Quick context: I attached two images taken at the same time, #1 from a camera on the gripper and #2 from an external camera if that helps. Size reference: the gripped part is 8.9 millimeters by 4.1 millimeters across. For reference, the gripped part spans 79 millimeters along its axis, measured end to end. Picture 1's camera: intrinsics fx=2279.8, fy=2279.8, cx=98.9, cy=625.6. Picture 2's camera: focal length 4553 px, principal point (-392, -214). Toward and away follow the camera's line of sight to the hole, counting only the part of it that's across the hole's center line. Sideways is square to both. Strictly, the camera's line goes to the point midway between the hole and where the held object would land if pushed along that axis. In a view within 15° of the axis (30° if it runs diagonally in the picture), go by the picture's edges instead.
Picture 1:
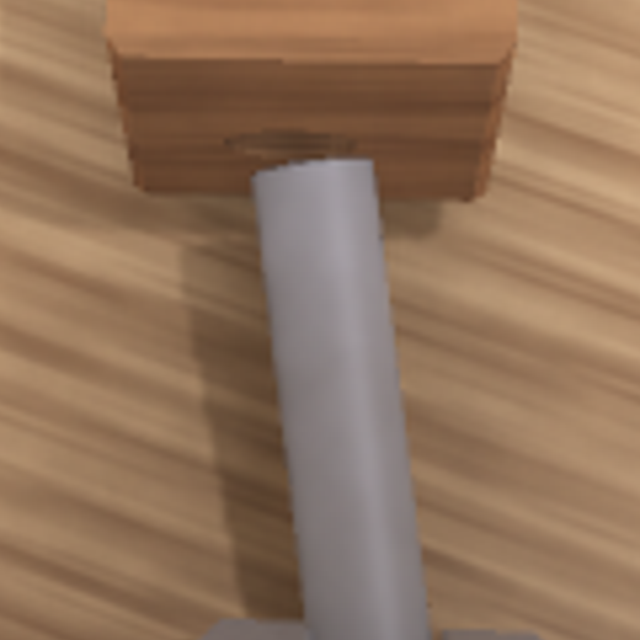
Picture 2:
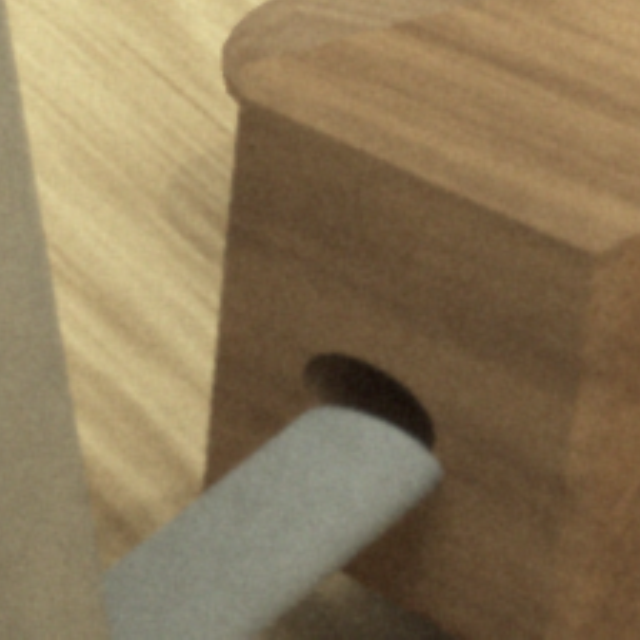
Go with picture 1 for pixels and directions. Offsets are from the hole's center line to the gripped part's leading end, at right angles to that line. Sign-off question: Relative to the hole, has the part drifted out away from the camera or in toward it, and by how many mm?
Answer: Out away from the camera, 2 mm

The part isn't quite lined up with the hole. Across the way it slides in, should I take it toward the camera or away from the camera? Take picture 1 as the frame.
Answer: toward

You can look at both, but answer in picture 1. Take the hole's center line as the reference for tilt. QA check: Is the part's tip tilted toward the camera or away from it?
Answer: The tip is tilted 10° toward the camera.

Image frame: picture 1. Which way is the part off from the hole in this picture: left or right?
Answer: right

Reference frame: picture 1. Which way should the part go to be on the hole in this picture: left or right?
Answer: left

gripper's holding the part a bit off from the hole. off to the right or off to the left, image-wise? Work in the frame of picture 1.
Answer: to the right

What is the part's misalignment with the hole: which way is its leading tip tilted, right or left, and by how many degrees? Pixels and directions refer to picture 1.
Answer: Left, 10 degrees
